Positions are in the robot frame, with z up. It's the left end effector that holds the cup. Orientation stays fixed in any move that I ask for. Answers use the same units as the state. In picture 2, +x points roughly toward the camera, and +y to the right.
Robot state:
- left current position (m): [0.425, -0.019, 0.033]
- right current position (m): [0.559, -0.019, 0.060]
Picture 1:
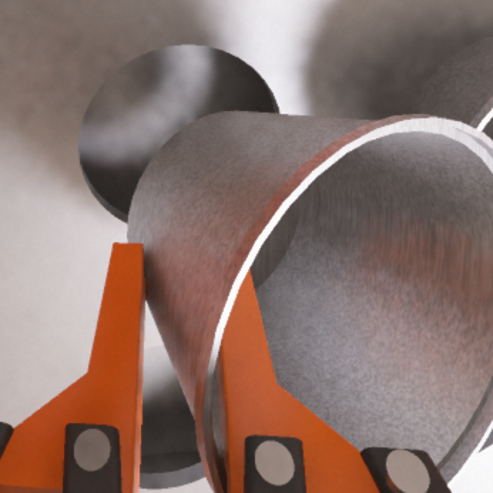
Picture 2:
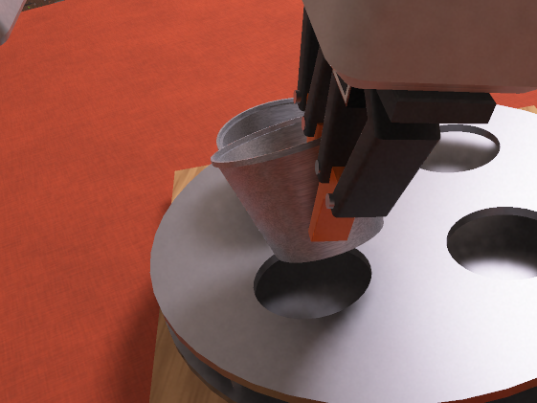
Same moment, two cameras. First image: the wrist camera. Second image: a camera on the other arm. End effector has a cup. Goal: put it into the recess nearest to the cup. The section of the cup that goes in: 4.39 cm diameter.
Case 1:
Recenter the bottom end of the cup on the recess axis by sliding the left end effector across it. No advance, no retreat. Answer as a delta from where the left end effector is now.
[0.006, -0.009, 0.000]

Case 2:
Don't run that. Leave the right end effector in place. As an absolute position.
[0.559, -0.019, 0.060]
